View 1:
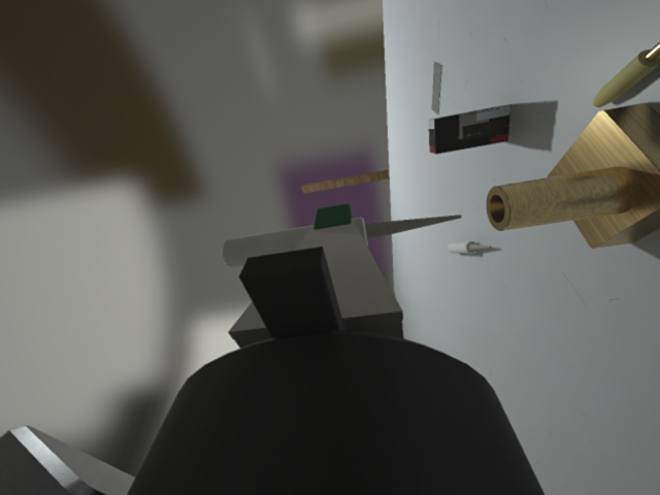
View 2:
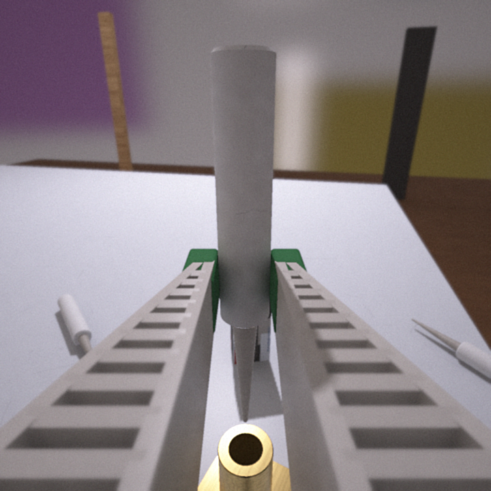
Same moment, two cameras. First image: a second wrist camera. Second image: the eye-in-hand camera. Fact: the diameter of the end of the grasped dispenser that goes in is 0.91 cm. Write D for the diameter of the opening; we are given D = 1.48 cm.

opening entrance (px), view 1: x=496, y=208
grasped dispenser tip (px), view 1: x=460, y=216
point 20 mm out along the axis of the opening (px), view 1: x=457, y=214
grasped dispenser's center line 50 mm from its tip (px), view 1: x=365, y=231
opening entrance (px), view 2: x=245, y=448
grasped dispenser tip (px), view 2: x=245, y=420
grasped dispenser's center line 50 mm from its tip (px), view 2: x=244, y=314
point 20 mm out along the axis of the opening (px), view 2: x=245, y=414
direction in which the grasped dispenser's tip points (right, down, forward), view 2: [0.01, 0.92, 0.39]
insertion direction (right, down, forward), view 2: [0.00, 0.92, 0.39]
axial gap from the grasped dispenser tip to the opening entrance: 19 mm
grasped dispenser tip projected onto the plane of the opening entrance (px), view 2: x=245, y=452
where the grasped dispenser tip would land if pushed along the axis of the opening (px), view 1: x=498, y=210
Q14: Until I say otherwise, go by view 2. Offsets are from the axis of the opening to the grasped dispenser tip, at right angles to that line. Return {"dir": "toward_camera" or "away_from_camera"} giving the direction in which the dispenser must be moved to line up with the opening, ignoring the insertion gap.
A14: {"dir": "away_from_camera"}
